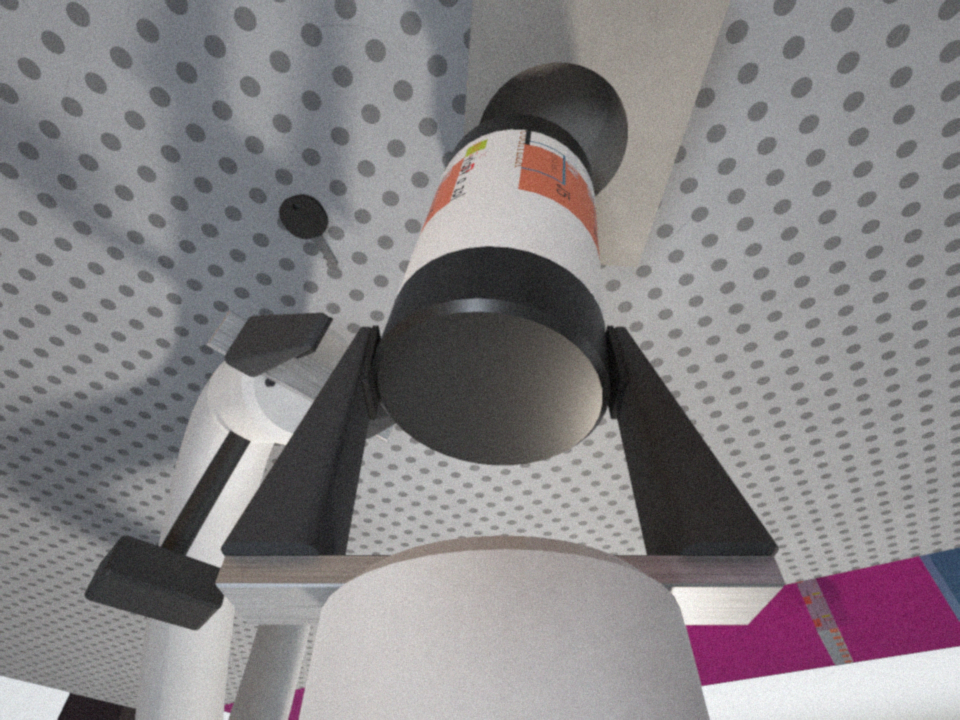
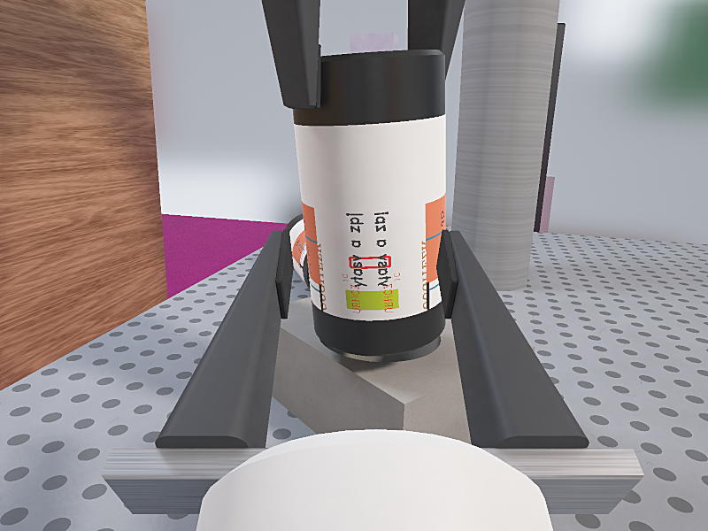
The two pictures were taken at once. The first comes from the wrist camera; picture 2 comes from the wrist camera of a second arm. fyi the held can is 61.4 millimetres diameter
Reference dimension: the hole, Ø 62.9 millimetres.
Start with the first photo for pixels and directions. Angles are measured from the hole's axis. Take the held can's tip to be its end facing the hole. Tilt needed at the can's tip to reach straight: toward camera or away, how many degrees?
Toward, 2°

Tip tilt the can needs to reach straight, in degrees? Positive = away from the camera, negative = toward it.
-2°

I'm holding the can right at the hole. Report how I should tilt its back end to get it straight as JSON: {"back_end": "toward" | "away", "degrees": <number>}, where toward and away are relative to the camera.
{"back_end": "away", "degrees": 2}

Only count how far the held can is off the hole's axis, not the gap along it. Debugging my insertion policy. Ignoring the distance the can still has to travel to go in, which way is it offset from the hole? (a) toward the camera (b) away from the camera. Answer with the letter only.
b

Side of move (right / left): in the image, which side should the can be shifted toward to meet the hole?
Right

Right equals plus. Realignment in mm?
17 mm

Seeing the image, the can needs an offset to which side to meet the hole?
The right

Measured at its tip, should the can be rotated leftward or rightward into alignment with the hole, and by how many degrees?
Leftward, 6°

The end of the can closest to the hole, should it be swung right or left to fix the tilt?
It should be swung left.

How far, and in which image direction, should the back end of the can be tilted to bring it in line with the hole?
6° to the right
